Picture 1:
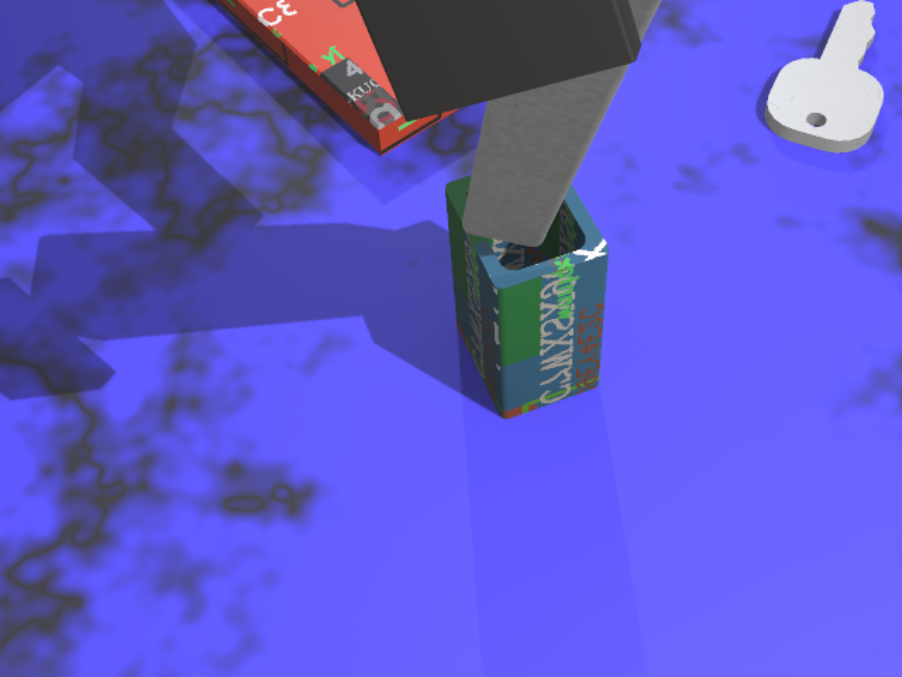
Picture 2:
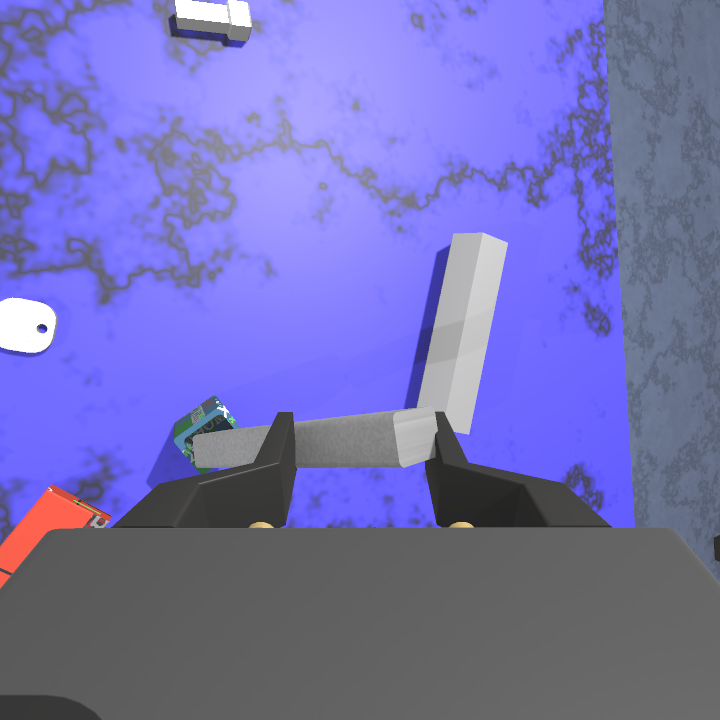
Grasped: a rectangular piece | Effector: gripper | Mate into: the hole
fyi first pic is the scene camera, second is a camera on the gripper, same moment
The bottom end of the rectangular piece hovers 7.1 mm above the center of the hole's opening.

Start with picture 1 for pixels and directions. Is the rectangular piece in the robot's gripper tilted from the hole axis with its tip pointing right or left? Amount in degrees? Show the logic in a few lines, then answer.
Tip at (511, 187)
30 mm back along its center line: (532, 124)
If it were straight, that would be at (508, 37)
The difference has a component of 22.3 px right
At about 7.54 px/mm, that's 22.3 / 7.54 = 3.0 mm
Its back end leans asin(3.0 / 30) = 6° that way, so its tip points left
=> left, 6 degrees
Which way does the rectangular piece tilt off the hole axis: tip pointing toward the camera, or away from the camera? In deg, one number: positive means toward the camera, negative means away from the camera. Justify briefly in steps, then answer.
If it were straight, the rectangular piece would be seen about 42° from end-on
It's seen about 17° from end-on
Its back end leans 42 - 17 = 25° toward the camera, so its tip points away from the camera
=> -25
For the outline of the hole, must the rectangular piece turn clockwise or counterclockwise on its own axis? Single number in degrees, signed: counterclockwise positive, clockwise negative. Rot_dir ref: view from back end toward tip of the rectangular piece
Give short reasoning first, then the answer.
Across its tip, its midline runs from (471, 178) to (552, 195)
Matched to the hole, that would run from (473, 201) to (550, 173)
So it's rolled about 32° clockwise
=> 32
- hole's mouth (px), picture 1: (525, 217)
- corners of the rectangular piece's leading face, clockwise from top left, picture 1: (482, 125), (563, 142), (542, 249), (460, 231)
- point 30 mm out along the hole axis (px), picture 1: (523, 77)
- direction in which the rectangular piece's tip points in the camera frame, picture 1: [-0.04, 0.16, 0.99]
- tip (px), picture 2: (214, 448)
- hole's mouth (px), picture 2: (212, 439)
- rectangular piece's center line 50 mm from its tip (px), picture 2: (291, 443)
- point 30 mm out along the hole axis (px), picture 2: (219, 457)
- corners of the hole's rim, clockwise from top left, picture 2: (181, 440), (221, 412), (241, 438), (203, 467)
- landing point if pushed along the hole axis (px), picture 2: (213, 444)
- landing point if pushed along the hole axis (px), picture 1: (512, 216)
